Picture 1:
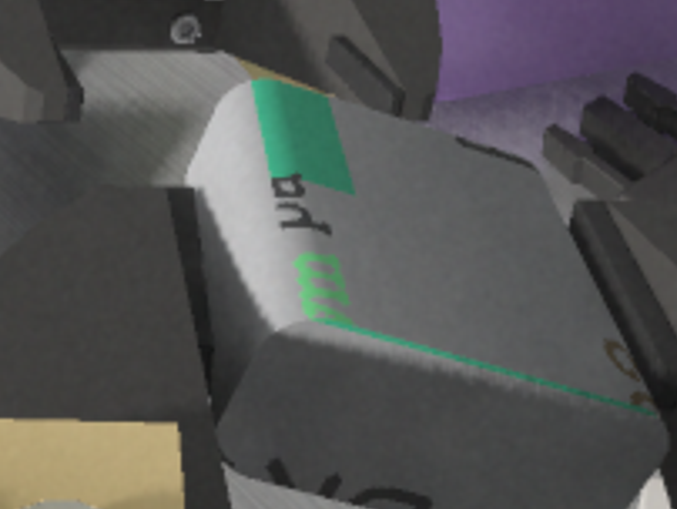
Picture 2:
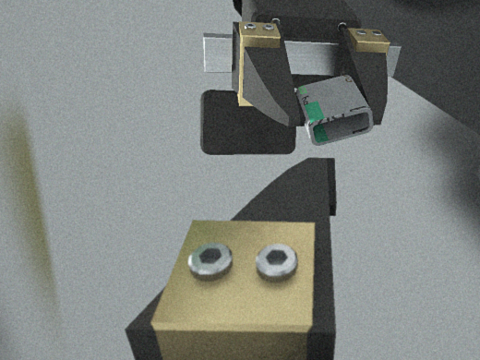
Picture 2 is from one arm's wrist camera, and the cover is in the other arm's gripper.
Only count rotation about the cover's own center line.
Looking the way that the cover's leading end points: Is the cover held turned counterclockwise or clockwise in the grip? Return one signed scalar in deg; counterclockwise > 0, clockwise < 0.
-17
